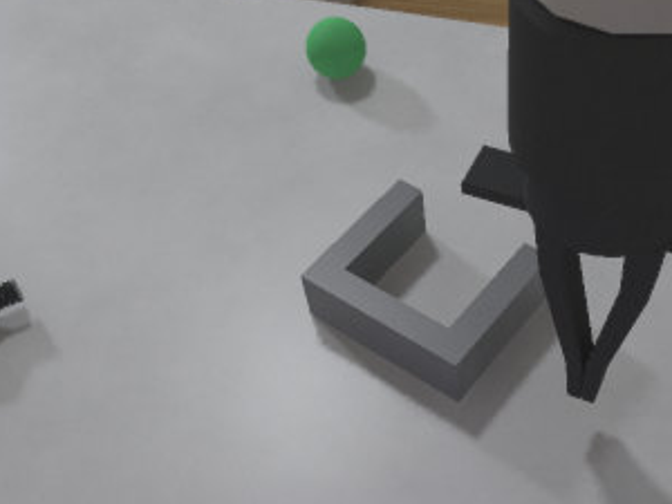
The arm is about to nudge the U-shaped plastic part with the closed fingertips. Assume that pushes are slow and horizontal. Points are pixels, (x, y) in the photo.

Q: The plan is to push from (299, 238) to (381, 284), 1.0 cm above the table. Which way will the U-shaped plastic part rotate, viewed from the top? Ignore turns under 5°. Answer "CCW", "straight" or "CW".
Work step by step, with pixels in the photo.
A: In the photo, it goes mostly right.
The center of mass is at (416, 297). Projected to the push's height, it's at (417, 304).
The push's line passes through the center of mass.
Pushing right, through the center of mass, slides it with almost no turn.
Answer: straight
